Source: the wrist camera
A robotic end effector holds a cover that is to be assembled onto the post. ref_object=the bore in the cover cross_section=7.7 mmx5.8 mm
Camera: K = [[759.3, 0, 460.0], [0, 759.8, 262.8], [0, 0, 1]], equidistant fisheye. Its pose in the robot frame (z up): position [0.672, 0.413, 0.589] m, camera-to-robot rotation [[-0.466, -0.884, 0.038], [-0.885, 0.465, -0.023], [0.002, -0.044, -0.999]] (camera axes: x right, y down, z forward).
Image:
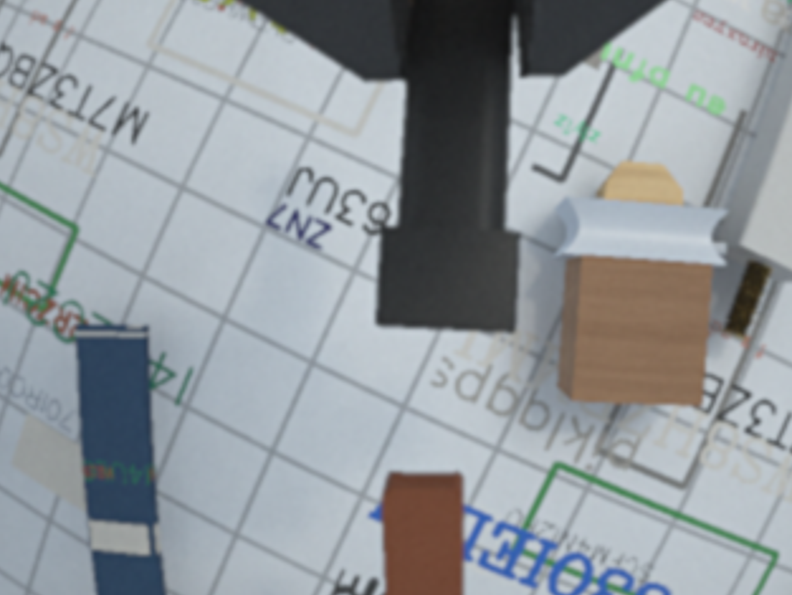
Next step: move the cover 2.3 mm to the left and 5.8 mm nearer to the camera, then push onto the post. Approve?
Not yet. Swing the cover's tail end 3° to the left and 11° nearer to the camera, pivoting on its leading end. Then make that move, and guide it straight on.
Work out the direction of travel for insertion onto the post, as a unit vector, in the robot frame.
[-0.87, 0.46, -0.16]
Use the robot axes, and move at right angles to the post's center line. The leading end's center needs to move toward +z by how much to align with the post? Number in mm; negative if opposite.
5.8
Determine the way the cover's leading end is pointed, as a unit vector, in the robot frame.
[-0.86, 0.51, 0.03]
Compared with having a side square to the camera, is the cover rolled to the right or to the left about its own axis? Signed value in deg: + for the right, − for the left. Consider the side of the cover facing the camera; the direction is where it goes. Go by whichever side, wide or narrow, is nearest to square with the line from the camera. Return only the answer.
-1
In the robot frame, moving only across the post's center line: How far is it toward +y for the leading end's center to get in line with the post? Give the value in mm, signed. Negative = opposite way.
2.3
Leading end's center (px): (446, 329)
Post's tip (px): (423, 480)
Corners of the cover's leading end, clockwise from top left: (373, 326), (385, 326), (509, 332), (517, 334)
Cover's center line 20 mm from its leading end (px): (456, 122)
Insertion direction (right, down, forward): [0.00, 0.99, 0.12]
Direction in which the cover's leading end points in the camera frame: [-0.05, 1.00, -0.08]
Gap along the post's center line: 12.8 mm
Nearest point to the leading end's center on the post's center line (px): (421, 343)
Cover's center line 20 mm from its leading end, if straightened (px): (445, 115)
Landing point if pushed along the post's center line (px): (447, 456)
